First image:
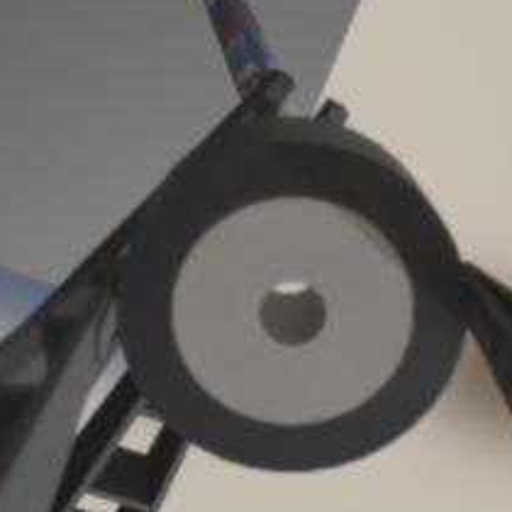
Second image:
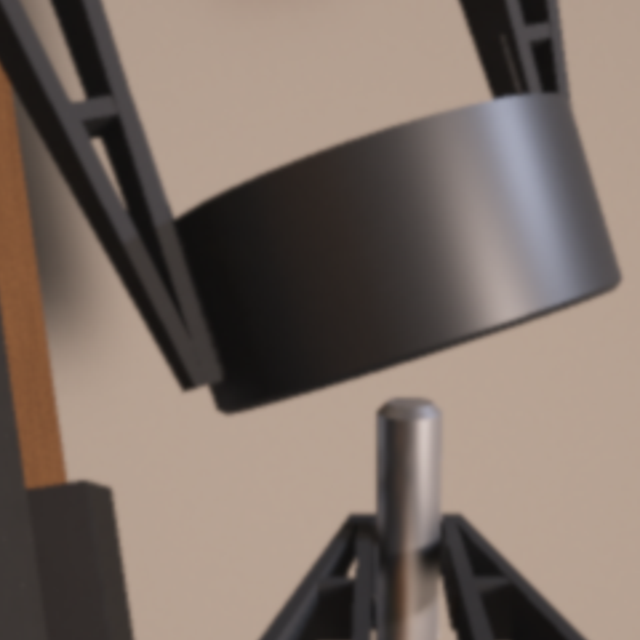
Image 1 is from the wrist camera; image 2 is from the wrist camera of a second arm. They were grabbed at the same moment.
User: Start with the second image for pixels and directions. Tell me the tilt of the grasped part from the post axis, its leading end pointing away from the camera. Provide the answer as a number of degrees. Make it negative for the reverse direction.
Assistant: -8
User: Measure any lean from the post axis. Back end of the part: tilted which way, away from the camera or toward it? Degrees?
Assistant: Away from the camera, 8°
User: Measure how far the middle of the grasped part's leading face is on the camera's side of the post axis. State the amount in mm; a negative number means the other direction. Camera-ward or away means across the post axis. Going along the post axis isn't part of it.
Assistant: 9.6
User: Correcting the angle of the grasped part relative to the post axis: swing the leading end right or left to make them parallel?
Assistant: Left
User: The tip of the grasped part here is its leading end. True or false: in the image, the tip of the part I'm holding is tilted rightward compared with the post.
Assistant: True
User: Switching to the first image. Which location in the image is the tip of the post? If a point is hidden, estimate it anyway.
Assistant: (307, 191)
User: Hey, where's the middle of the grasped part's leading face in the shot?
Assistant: (288, 265)
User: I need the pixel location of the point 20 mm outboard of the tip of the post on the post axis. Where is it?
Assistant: (338, 262)
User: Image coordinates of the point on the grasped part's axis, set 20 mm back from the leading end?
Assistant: (292, 311)
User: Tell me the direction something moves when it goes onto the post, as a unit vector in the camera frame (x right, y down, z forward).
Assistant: [-0.19, -0.50, 0.84]
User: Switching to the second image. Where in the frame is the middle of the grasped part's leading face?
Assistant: (418, 351)
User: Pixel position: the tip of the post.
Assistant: (409, 402)
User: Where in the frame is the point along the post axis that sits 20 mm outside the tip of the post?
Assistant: (412, 245)
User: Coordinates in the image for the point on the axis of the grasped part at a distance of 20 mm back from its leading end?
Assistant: (366, 187)
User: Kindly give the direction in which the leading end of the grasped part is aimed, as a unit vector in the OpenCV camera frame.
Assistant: [0.31, 0.95, 0.09]
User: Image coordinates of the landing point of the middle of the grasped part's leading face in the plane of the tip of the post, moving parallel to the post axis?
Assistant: (417, 420)
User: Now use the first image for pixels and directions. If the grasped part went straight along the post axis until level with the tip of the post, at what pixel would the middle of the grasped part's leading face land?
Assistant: (277, 236)
